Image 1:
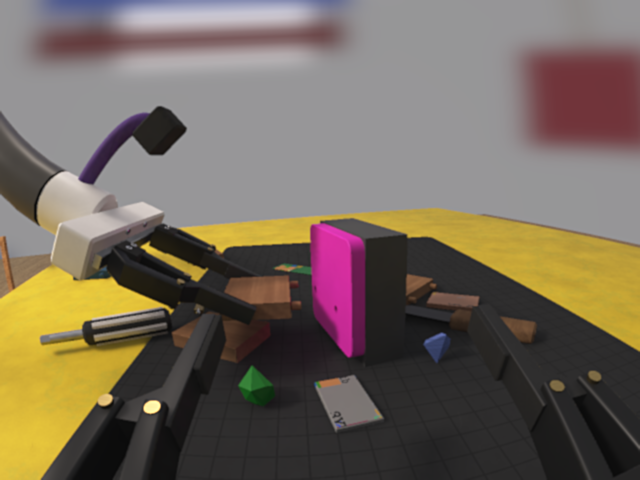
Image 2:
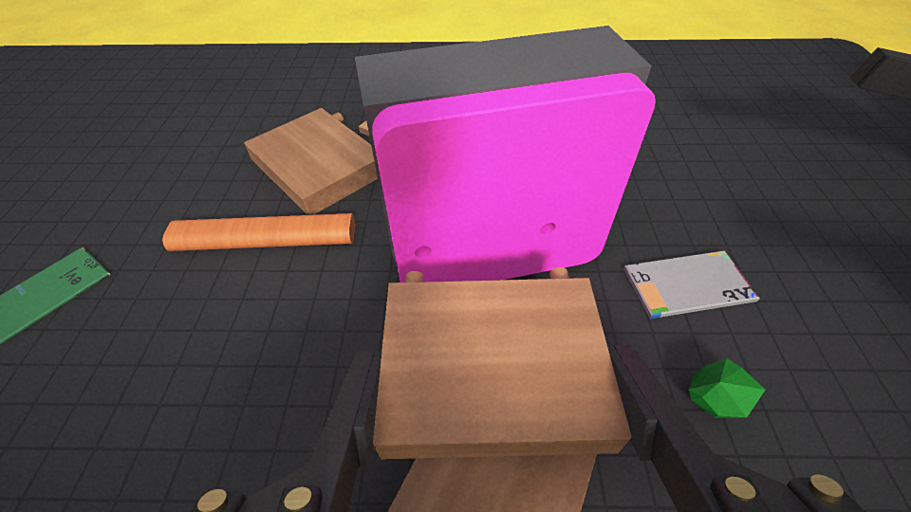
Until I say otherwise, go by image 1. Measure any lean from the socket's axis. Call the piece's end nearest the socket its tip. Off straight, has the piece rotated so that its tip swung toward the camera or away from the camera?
Toward the camera
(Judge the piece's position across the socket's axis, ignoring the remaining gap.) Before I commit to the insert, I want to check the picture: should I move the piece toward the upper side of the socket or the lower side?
Move it toward the lower side in the picture.
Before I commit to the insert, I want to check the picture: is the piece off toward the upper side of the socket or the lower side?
It's off toward the upper side in the picture.
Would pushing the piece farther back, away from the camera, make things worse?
Yes
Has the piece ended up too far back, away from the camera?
Yes
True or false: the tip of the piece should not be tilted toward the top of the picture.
False
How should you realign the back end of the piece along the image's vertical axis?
Tilt it down
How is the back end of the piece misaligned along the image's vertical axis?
Tilted up
